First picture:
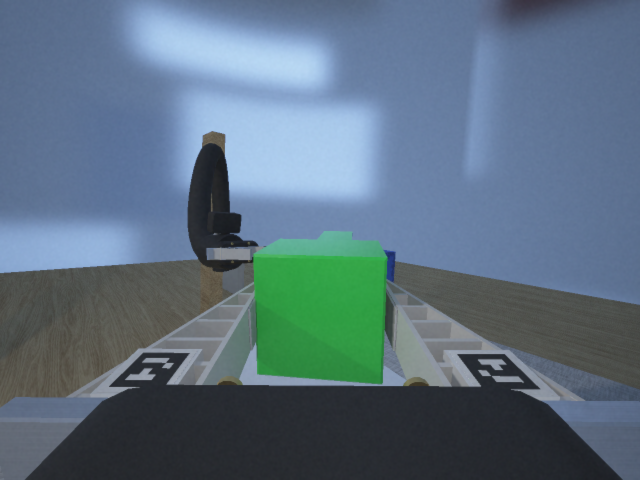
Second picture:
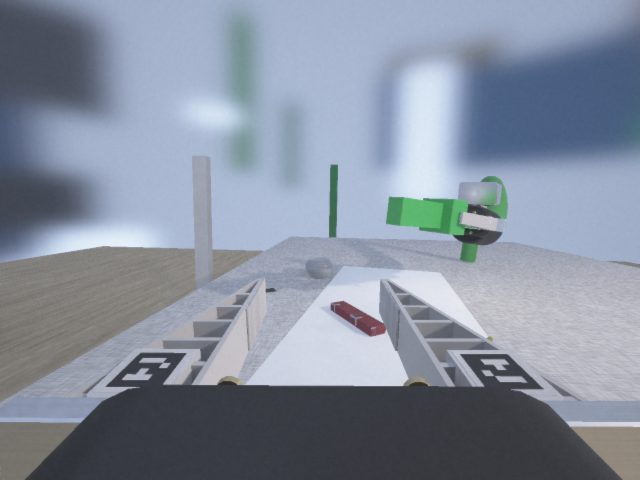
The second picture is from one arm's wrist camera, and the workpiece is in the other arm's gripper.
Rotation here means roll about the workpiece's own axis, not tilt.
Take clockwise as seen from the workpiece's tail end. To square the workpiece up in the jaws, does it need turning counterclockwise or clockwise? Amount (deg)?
0°
